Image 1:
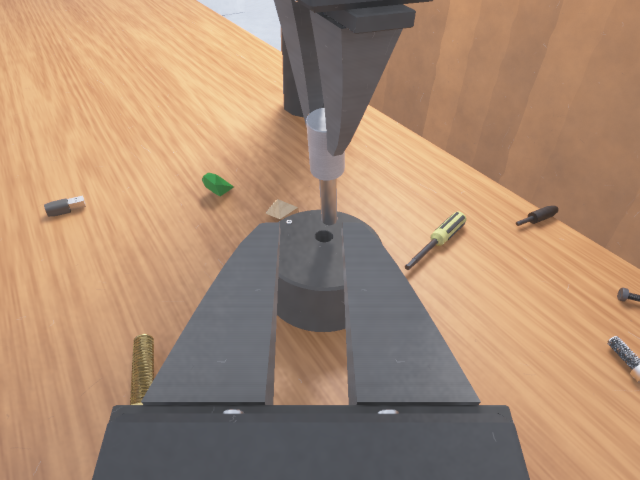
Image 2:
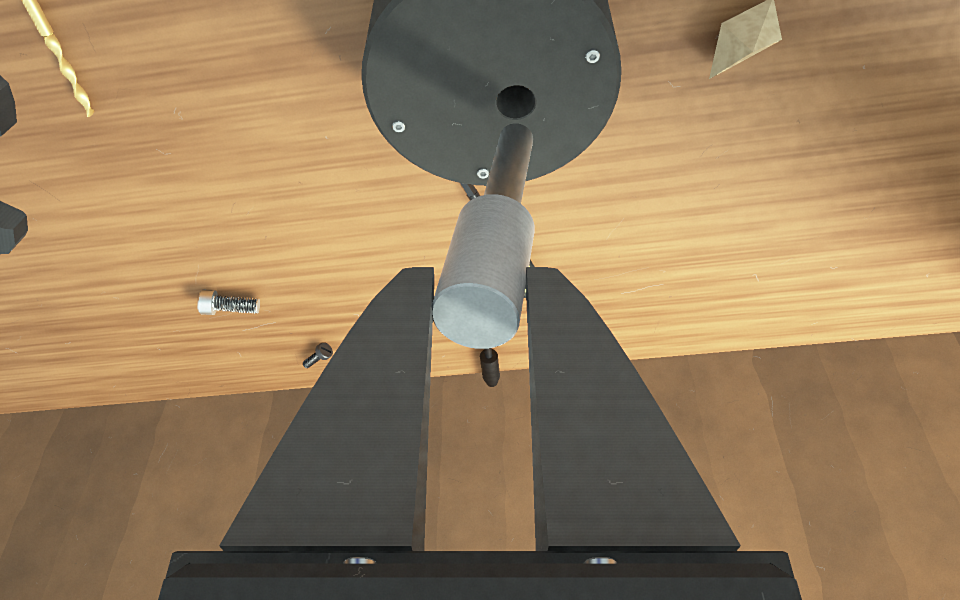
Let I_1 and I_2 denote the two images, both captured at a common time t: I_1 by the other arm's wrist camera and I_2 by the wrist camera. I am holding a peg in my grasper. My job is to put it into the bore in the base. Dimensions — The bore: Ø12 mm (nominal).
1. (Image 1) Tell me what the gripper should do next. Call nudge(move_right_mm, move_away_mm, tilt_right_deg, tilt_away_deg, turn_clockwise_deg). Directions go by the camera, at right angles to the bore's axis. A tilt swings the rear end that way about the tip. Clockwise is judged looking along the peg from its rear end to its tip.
nudge(-3.0, -1.5, 4, 12, 0)
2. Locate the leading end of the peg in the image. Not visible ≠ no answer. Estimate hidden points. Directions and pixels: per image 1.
(329, 219)
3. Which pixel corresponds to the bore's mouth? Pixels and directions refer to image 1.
(323, 236)
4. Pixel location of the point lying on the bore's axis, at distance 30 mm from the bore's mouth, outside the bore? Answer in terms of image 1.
(325, 199)
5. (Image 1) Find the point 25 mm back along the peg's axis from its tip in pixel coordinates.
(328, 193)
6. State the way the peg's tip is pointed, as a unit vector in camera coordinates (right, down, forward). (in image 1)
[0.06, 0.60, 0.80]
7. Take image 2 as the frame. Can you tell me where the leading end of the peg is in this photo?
(516, 137)
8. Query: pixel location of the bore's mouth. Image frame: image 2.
(515, 102)
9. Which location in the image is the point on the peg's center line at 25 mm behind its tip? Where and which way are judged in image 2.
(506, 182)
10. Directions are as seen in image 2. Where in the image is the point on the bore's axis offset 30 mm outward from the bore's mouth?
(519, 166)
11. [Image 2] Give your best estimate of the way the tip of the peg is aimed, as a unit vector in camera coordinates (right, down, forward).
[0.15, -0.67, 0.73]
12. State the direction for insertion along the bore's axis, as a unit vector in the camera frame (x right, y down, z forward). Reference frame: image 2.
[0.00, -0.78, 0.63]
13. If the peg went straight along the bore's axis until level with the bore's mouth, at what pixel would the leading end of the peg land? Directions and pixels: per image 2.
(515, 112)
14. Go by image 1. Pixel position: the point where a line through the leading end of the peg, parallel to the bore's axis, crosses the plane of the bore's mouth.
(328, 234)
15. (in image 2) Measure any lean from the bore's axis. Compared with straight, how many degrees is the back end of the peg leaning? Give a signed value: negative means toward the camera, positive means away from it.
-9°
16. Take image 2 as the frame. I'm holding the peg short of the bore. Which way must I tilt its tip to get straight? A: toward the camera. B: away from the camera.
A
